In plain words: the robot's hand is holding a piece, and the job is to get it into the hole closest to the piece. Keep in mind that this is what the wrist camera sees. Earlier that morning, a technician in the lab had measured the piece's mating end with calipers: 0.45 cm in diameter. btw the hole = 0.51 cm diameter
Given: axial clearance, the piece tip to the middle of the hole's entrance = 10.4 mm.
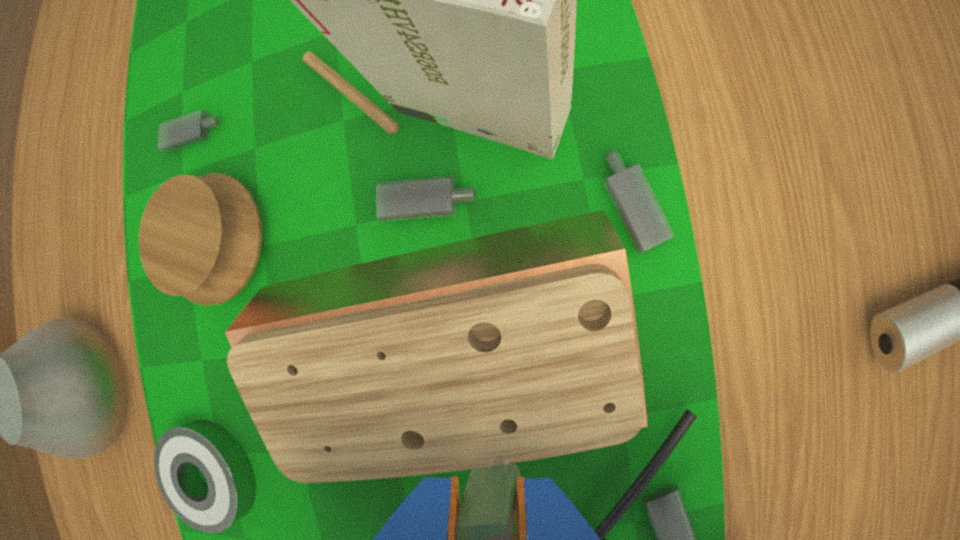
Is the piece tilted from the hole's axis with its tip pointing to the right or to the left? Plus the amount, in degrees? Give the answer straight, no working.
right, 5°
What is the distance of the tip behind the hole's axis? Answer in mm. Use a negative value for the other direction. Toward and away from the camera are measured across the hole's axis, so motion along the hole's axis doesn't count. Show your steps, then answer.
Tip at (499, 461), hole at (508, 426)
Gap along the axis ≈ 10.4 mm
Pushed straight in, it lands at (500, 438)
Its miss has a component of 12.1 px away from the viewer
Scale that way ≈ 2.79 px/mm
Offset = 12.1 / 2.79 = 4.3 mm
Answer: 4.3
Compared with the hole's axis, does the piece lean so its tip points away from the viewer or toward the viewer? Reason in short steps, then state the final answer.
If it were straight, the piece would be seen about 40° from end-on
It's seen about 32° from end-on
Its tail end leans 40 - 32 = 8° toward the viewer, so its tip points away from the viewer
Answer: away
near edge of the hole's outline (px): (508, 419)
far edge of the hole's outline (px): (508, 433)
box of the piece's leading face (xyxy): [490, 454, 507, 468]
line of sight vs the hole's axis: 36°
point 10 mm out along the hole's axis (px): (507, 448)
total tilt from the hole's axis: 9°
